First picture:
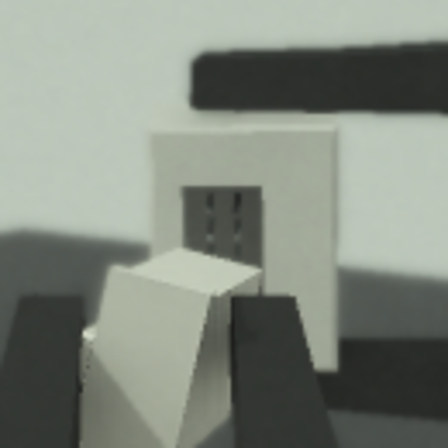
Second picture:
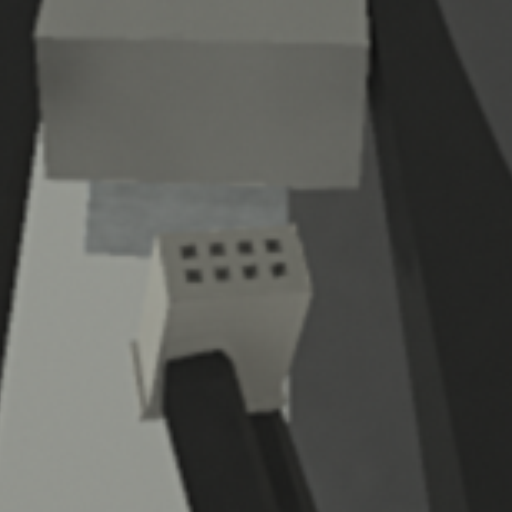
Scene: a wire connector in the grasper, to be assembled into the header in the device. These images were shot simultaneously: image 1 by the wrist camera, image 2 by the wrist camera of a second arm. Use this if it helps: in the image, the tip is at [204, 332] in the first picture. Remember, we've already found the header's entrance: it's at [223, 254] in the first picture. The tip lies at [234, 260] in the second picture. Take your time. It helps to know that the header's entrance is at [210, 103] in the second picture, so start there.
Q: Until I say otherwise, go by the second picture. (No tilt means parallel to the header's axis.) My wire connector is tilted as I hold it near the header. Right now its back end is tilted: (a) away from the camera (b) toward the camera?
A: a

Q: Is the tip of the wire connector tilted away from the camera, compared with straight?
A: No

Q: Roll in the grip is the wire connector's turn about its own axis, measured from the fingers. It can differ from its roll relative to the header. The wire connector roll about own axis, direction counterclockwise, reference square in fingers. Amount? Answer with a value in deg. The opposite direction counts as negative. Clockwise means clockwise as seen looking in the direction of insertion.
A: -13

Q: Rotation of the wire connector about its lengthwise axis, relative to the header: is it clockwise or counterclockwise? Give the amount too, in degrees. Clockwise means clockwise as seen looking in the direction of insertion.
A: 13° clockwise

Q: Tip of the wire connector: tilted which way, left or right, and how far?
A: 8° to the right

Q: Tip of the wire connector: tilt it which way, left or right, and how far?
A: 8° to the left

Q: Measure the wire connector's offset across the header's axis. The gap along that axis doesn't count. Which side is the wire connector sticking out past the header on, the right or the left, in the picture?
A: right

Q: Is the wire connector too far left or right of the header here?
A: right

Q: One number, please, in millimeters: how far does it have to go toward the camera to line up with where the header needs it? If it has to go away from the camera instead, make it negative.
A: +1.2 mm

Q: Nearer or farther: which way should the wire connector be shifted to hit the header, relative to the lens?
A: Nearer
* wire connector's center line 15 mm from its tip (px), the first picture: [164, 358]
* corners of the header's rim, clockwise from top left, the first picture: [181, 186], [262, 185], [263, 321], [184, 321]
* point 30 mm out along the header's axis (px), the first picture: [215, 335]
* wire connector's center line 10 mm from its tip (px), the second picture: [221, 314]
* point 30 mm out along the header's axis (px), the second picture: [210, 331]
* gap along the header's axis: 21.1 mm
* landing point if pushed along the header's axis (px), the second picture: [235, 96]
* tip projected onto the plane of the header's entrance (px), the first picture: [211, 275]
